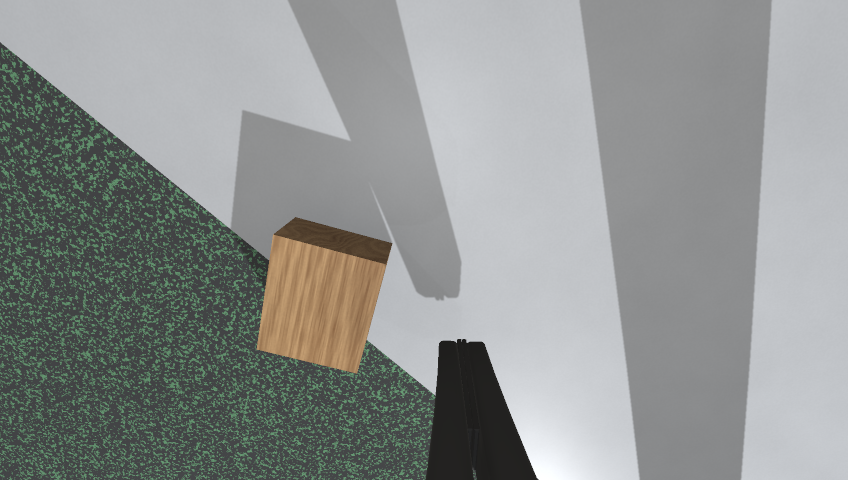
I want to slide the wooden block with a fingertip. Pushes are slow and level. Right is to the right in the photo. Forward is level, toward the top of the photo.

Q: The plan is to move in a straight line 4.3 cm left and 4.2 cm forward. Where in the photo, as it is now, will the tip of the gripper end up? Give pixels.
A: (338, 249)

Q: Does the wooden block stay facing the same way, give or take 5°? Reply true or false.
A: false

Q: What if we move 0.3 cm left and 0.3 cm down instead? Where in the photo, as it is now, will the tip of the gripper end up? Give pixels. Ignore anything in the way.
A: (451, 350)
